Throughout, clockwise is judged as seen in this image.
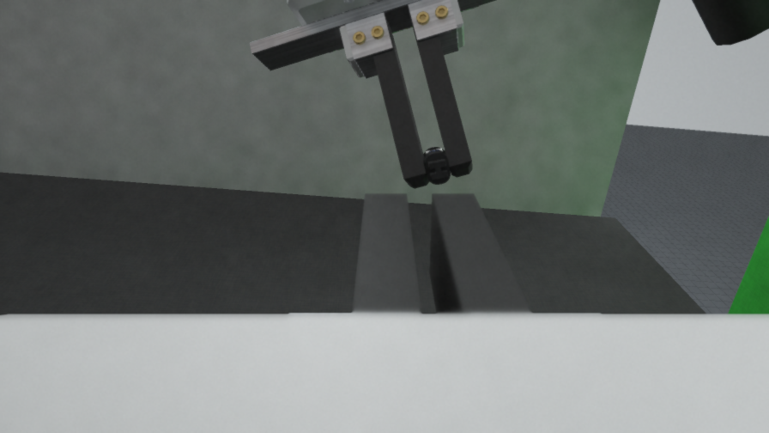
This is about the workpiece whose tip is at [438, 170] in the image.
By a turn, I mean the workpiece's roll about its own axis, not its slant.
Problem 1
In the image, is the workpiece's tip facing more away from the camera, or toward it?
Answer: toward

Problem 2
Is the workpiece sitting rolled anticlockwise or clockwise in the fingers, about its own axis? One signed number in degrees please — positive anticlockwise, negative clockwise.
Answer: -4.7
